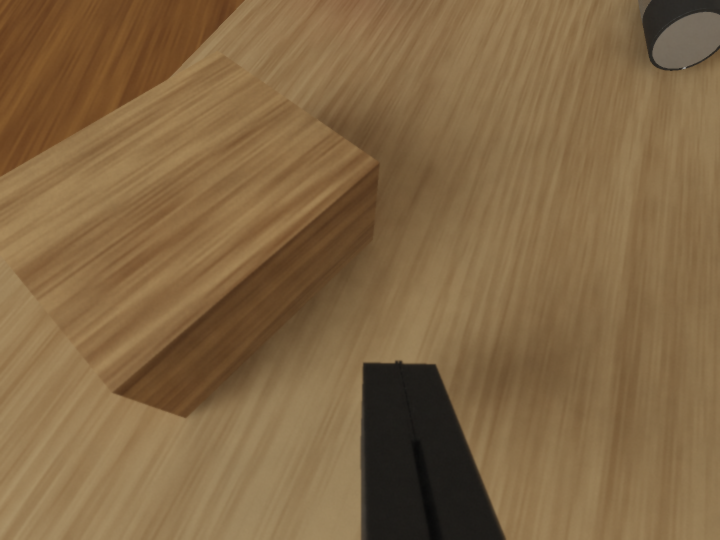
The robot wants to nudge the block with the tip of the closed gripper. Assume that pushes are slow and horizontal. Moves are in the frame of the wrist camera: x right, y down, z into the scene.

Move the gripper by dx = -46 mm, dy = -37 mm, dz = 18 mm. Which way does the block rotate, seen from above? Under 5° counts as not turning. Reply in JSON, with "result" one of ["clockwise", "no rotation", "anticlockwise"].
{"result": "no rotation"}

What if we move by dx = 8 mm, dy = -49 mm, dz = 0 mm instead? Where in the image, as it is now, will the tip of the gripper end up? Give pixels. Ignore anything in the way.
[430, 188]
